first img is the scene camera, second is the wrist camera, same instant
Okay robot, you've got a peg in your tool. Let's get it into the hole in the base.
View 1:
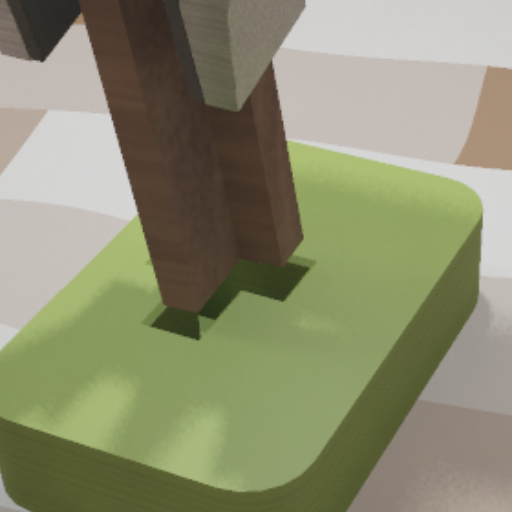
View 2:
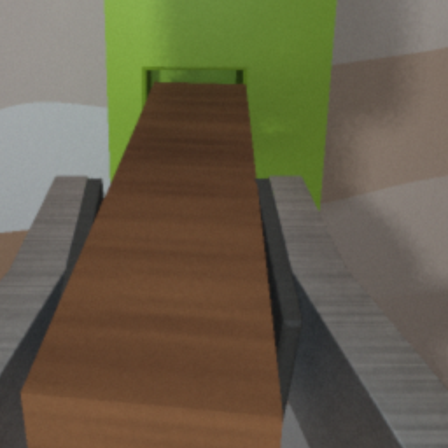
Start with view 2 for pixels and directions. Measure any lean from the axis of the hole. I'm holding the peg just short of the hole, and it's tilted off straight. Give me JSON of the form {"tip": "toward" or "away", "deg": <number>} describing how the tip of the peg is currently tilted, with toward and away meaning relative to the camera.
{"tip": "toward", "deg": 3}
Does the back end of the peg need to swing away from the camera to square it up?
No
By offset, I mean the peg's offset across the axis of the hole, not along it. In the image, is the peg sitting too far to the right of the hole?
Yes
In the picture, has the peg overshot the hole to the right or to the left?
It has overshot to the right.
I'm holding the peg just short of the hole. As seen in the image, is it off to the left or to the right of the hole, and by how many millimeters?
To the right, 1.3 mm
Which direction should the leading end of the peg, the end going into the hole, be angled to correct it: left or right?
left
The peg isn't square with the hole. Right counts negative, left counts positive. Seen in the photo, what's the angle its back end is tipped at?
5°
